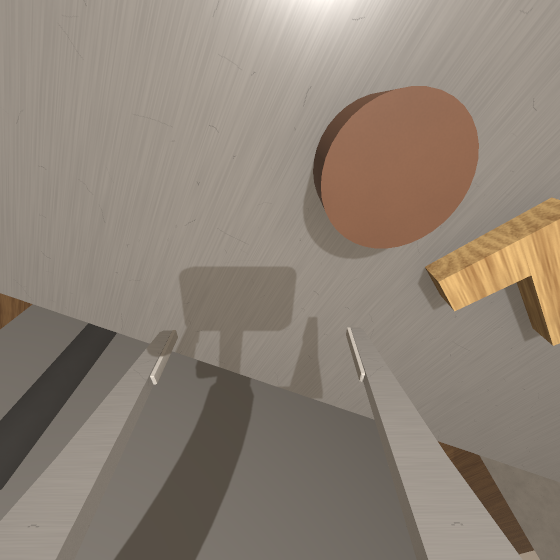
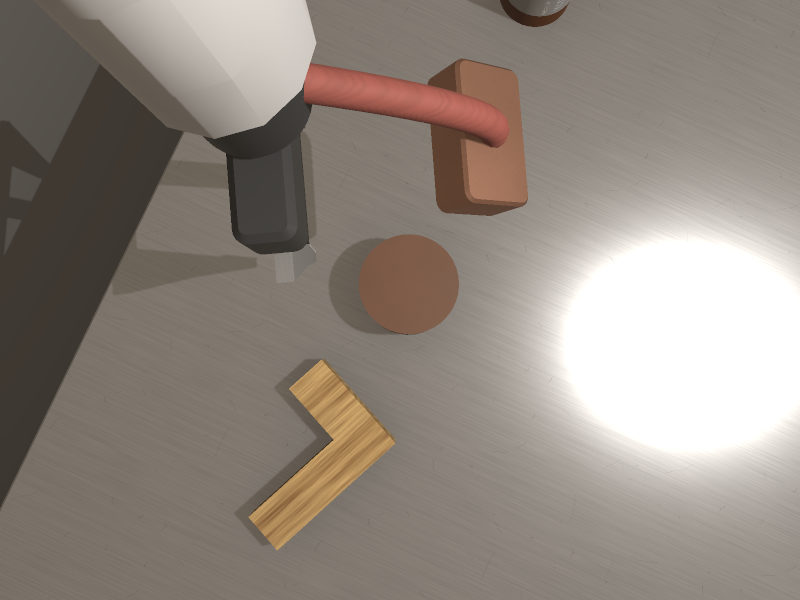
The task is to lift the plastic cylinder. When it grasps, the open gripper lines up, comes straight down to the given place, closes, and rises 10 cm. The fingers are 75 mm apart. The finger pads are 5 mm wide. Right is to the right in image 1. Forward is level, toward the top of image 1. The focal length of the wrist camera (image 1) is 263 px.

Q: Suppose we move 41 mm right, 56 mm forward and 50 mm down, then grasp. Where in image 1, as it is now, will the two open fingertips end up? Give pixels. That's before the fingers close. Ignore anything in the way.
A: (270, 176) and (424, 173)

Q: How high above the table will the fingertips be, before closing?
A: 14 mm

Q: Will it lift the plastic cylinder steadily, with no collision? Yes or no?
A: No
